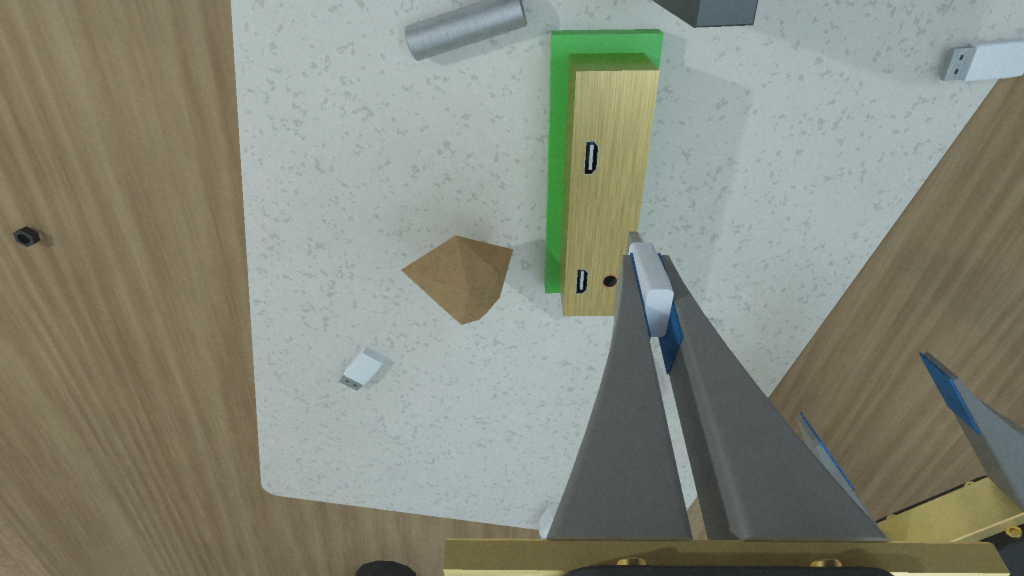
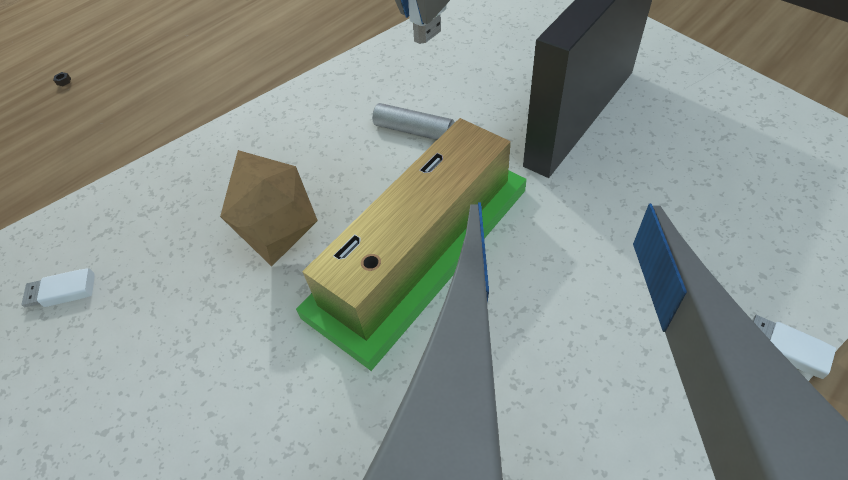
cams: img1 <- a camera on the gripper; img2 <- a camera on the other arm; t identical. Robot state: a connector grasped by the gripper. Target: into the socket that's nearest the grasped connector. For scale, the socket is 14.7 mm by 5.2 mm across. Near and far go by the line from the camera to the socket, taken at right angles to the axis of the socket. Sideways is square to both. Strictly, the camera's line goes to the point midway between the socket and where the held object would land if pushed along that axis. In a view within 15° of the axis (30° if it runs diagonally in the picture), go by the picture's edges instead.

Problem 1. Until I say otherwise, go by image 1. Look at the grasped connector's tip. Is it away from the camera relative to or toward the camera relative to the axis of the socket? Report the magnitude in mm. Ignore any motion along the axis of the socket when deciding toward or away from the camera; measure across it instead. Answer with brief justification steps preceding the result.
Image 1: tip at (632,250), socket at (591,158)
Image 2: tip at (429,35), socket at (432,163)
Let g be the gap along the axis, d the offset away from image 1's camera, and s the offset to the right in image 1
s ≈ 3.7 mm
In image 1 it looks 31.7 mm out along the axis: 0.39 g + 0.92 d - 0.02 s = 31.7
In image 2 it looks 51.3 mm out along the axis: 0.69 g - 0.68 d - 0.24 s = 51.3
Solving: g = 77.4 mm, d = 1.7 mm
Answer: Away, 1.7 mm

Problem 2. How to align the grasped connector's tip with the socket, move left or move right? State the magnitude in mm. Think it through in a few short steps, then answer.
Tip at (632,250), socket at (591,158)
Gap along the axis ≈ 77.1 mm
Pushed straight in, it lands at (600,158)
Its miss has a component of 8.6 px right
Scale that way ≈ 2.36 px/mm
Offset = 8.6 / 2.36 = 3.6 mm
Answer: Left, 3.6 mm

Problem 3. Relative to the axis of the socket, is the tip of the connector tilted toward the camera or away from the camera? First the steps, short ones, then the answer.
Tip at (632,250)
30 mm back along its center line: (653,304)
If it were straight, that would be at (653,308)
The difference has a component of 3.0 px toward the camera
At about 2.86 px/mm, that's 3.0 / 2.86 = 1.0 mm
Its rear end leans asin(1.0 / 30) = 2° that way, so its tip points away from the camera
Answer: Away
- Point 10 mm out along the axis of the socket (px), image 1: (594,167)
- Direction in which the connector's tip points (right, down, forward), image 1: [0.00, -0.55, 0.84]
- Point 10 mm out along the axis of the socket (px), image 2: (431,149)
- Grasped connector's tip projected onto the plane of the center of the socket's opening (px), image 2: (438,167)
